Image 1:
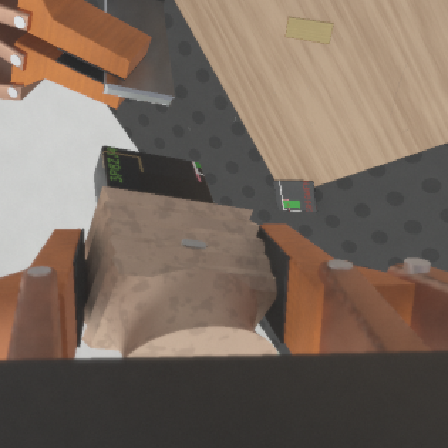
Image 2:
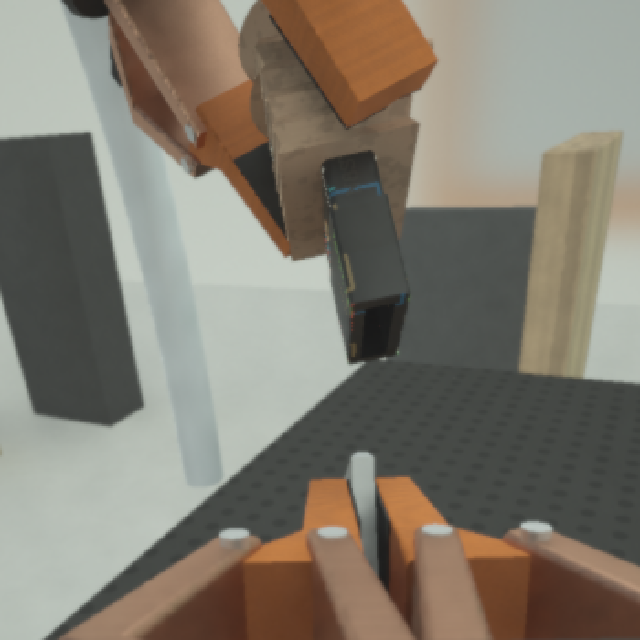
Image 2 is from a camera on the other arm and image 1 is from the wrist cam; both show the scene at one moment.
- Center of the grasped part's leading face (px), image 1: (146, 169)
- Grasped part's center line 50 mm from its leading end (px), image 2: (334, 144)
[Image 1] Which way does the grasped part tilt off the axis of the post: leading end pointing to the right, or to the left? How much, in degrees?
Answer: Left, 6°
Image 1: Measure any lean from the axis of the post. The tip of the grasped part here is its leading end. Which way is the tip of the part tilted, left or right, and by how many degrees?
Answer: Left, 6 degrees
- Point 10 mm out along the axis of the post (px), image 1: (140, 114)
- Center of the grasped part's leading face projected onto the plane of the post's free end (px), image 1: (143, 110)
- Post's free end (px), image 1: (139, 97)
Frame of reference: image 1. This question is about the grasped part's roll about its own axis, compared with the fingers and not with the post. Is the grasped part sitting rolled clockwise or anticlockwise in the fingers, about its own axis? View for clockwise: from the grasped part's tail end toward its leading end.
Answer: Clockwise
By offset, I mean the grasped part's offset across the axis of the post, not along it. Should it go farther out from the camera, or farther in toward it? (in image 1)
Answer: Farther in toward the camera, 6 mm.
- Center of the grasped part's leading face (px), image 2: (376, 333)
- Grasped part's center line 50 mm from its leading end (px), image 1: (172, 279)
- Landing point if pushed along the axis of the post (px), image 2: (381, 465)
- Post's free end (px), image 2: (357, 463)
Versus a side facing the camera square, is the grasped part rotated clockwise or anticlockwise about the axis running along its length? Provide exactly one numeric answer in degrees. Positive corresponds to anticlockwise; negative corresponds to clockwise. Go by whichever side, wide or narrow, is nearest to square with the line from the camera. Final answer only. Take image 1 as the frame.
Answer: -28
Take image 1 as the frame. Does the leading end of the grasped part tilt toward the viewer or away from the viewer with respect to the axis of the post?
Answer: Away
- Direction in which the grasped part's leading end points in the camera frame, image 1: [-0.10, -0.67, 0.73]
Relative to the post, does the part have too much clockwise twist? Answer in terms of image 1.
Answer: Yes.
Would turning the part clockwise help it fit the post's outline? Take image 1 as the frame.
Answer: No.
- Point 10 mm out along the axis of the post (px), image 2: (355, 419)
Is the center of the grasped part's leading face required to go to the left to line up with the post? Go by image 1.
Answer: Yes
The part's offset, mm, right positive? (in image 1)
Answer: 1 mm
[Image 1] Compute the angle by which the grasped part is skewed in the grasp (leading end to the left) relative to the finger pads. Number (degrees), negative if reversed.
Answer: 5
